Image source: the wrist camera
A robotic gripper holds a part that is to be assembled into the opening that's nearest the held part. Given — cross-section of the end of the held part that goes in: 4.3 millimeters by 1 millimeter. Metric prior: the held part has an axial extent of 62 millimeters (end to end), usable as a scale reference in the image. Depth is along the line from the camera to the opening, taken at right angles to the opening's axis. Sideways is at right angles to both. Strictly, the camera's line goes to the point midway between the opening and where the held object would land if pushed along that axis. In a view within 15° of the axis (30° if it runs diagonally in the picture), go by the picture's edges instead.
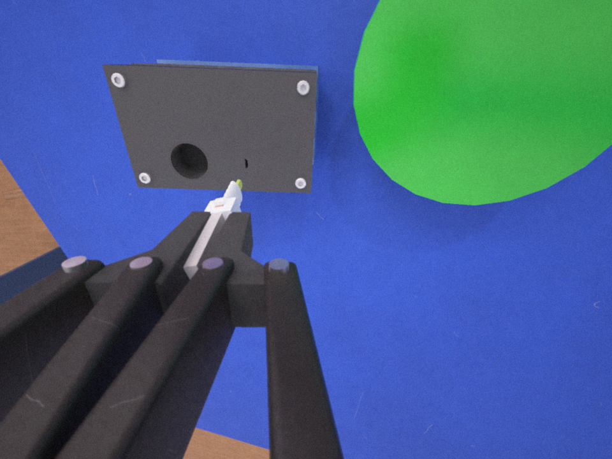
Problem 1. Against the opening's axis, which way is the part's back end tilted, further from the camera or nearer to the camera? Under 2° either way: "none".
Further
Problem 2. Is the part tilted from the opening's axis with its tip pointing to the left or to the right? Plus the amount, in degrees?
Left, 2°
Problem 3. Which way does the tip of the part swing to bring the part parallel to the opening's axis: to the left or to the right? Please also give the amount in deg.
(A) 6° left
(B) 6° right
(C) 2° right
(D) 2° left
C
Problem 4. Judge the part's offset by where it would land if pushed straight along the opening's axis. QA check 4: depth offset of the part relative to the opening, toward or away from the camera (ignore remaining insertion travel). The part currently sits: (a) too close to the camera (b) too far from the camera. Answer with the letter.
b
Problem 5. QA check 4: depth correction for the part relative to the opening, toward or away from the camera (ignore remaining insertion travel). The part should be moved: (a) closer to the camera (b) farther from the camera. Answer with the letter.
a
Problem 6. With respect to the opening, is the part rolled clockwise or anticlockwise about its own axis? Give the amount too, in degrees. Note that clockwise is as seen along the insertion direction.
Can't tell exactly from this view: somewhere between 7° clockwise and 21° anticlockwise. I'd look again from closer, or from another side.
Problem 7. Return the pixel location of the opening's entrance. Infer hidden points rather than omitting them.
(246, 163)
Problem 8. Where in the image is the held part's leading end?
(241, 181)
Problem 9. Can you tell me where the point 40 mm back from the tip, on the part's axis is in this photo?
(217, 232)
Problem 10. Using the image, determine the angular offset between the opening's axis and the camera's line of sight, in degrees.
21°
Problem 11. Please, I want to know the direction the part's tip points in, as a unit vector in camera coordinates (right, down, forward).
[0.01, -0.57, 0.82]
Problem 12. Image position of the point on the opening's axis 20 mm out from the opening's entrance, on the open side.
(237, 178)
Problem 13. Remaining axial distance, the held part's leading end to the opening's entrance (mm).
11.6 mm
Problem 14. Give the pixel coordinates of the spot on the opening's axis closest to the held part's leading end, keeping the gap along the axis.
(241, 171)
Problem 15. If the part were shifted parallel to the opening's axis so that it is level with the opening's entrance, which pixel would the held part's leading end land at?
(245, 172)
